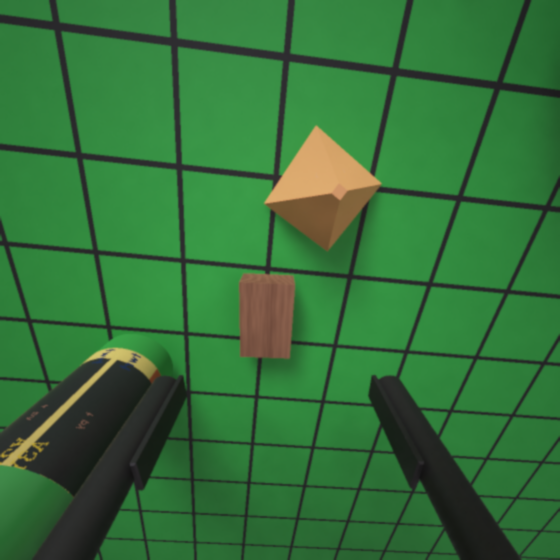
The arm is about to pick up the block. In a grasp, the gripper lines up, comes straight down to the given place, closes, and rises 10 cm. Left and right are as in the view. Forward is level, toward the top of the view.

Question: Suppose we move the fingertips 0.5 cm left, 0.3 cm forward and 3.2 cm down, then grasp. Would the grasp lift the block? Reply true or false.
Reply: false

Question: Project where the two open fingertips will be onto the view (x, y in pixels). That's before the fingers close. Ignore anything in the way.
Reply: (198, 334) and (338, 334)
